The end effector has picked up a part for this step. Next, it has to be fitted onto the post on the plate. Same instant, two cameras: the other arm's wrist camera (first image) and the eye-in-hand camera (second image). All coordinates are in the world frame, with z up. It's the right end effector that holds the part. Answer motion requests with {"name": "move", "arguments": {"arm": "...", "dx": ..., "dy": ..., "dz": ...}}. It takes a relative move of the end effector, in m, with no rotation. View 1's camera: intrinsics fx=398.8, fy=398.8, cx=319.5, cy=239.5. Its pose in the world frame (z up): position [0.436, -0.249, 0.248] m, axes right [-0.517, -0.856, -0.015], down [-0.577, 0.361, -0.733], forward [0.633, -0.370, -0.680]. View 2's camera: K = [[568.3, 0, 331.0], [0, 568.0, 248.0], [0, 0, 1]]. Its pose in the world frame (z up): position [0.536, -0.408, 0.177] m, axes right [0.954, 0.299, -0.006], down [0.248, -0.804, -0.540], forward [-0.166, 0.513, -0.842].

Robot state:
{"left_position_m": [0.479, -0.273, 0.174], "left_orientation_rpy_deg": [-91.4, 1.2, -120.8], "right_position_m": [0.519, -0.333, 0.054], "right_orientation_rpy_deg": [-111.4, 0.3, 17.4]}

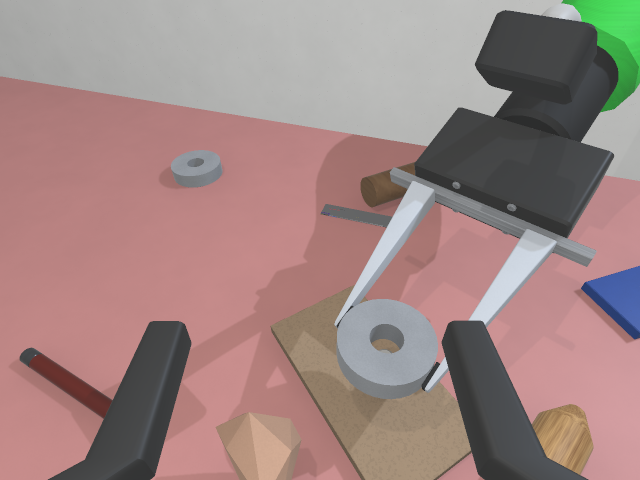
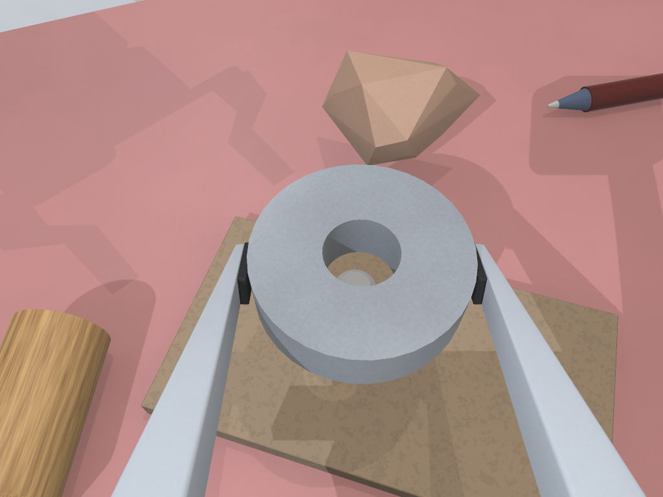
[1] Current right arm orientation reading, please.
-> [-111.4, 0.3, 17.4]

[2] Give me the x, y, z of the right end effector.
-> [0.519, -0.333, 0.054]
